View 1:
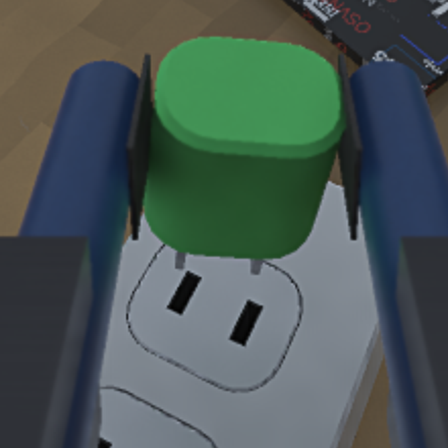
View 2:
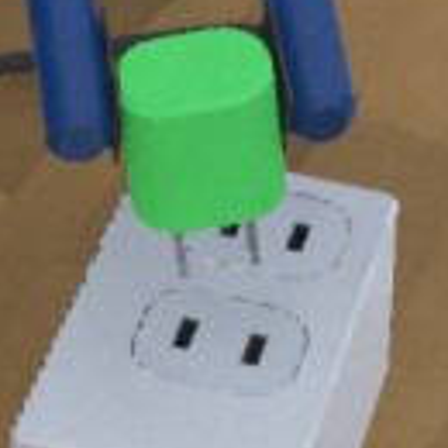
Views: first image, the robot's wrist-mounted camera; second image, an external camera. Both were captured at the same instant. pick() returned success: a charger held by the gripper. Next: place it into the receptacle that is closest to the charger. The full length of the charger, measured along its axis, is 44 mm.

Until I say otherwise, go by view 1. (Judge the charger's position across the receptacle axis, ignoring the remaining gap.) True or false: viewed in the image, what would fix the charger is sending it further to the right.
False
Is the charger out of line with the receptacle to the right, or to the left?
right
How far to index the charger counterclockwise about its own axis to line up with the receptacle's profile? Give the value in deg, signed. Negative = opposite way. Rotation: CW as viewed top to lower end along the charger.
-26
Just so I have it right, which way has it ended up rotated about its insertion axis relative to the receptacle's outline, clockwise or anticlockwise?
Anticlockwise
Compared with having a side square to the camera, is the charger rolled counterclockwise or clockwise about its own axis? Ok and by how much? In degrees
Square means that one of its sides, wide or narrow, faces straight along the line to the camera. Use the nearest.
10 degrees counterclockwise
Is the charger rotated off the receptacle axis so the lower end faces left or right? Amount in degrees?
8 degrees left
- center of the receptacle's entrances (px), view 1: [215, 307]
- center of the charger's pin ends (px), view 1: [217, 255]
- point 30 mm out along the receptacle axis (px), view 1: [211, 219]
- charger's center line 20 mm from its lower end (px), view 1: [231, 187]
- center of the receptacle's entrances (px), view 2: [219, 341]
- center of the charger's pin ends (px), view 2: [217, 260]
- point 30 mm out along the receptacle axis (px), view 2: [223, 210]
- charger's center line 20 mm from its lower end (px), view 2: [206, 175]
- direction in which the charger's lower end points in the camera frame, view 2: [0.14, 0.86, 0.50]
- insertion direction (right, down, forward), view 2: [0.01, 0.88, 0.47]
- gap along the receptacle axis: 18.7 mm
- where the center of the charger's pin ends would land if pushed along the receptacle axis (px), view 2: [215, 341]
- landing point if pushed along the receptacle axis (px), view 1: [219, 307]
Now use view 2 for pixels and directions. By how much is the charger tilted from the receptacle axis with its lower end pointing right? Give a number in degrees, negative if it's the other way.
7
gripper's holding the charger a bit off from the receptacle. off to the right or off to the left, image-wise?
to the left
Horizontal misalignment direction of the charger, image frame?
left
